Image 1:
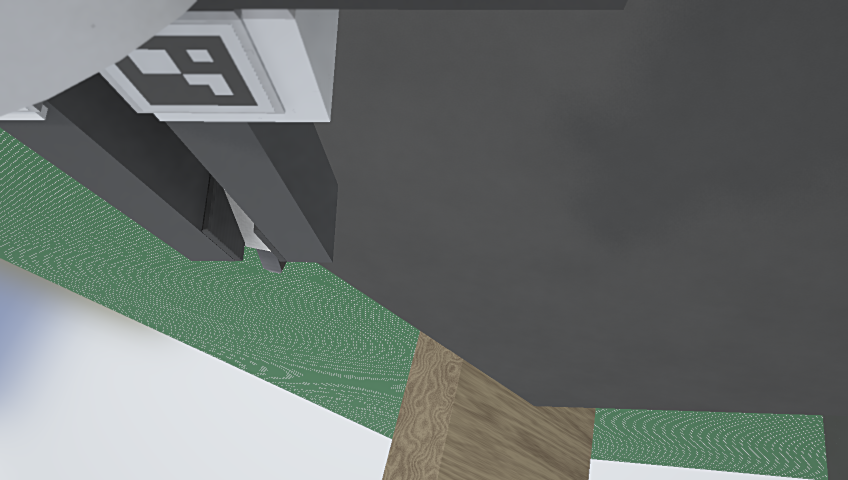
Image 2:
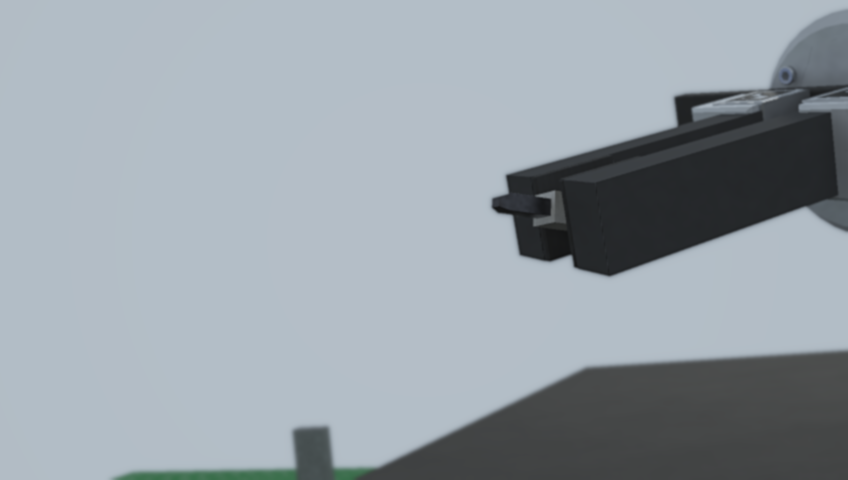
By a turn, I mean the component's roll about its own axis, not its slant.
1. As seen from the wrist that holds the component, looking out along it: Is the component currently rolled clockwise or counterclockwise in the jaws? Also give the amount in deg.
clockwise, 12°

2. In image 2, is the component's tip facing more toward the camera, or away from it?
toward

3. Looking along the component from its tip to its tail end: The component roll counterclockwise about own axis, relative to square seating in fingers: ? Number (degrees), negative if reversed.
12

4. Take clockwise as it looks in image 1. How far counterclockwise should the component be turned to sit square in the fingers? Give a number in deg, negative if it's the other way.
12

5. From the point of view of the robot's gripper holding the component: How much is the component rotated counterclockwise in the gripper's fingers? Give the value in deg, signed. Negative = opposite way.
-12
